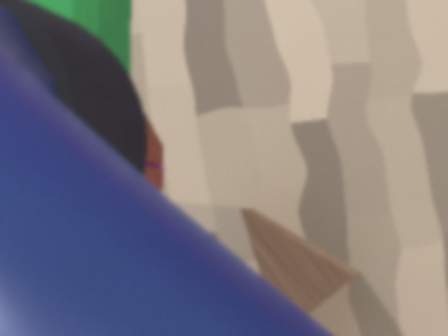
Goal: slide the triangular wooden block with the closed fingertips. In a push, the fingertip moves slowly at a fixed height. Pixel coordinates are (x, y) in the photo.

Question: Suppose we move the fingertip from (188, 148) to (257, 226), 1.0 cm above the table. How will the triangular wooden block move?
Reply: It slides along with almost no turn.
